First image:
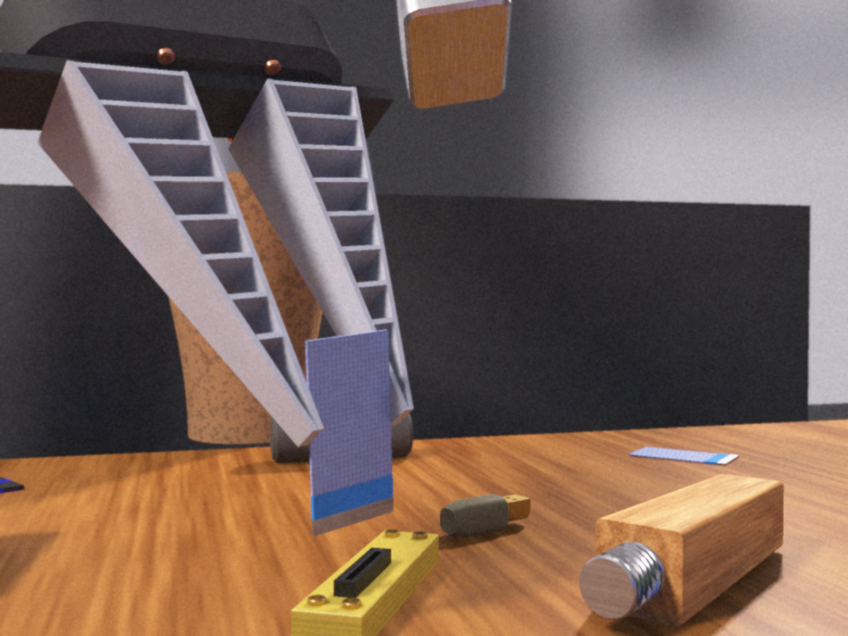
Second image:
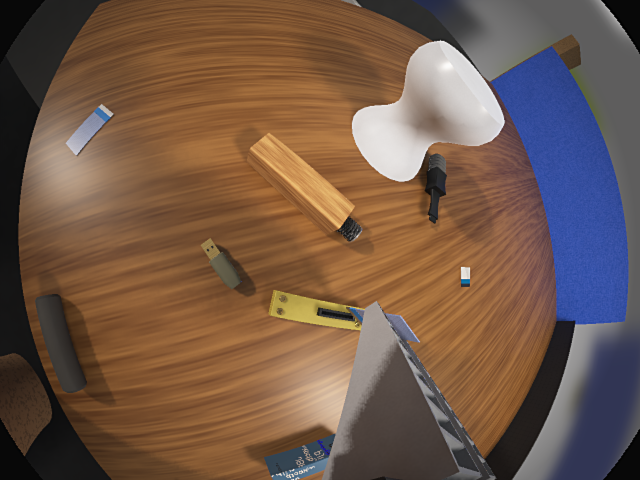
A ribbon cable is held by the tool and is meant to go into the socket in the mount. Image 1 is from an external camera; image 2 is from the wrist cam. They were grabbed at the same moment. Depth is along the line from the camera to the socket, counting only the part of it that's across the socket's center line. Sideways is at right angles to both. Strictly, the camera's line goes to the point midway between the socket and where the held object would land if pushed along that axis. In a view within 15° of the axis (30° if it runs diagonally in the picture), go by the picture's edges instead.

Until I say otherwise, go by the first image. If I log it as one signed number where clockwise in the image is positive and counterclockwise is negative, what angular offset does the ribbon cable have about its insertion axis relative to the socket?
32.4°

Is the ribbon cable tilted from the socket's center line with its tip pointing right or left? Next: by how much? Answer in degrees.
1.5° right

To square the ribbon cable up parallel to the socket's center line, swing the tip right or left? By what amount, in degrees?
1.5° left

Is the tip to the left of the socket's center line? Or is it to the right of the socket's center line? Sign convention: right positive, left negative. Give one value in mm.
-2.5

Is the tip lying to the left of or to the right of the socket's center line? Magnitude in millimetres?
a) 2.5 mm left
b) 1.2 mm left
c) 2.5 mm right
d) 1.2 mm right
a

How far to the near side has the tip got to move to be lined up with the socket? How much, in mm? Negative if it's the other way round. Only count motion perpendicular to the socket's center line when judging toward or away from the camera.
-7.5

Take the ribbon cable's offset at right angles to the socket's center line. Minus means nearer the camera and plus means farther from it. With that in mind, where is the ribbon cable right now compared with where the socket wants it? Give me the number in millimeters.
-7.5 mm

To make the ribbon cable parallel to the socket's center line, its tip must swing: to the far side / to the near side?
Near side

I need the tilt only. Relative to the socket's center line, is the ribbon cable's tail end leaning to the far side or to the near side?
Near side
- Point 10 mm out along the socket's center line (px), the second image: [345, 317]
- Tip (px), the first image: [354, 523]
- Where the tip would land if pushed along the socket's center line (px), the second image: [347, 316]
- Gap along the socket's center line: 12.8 mm
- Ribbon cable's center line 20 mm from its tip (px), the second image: [375, 323]
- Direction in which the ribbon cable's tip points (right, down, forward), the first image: [0.02, 0.99, 0.12]
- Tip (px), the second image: [356, 318]
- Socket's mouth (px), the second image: [338, 315]
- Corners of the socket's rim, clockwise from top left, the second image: [322, 311], [353, 316], [353, 318], [321, 313]
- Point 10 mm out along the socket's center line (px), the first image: [363, 525]
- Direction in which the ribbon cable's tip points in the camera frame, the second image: [-0.49, 0.13, 0.86]
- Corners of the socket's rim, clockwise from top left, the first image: [343, 578], [375, 549], [382, 550], [350, 579]
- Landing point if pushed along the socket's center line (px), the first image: [354, 572]
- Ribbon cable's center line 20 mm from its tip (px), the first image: [351, 446]
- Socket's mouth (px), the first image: [364, 563]
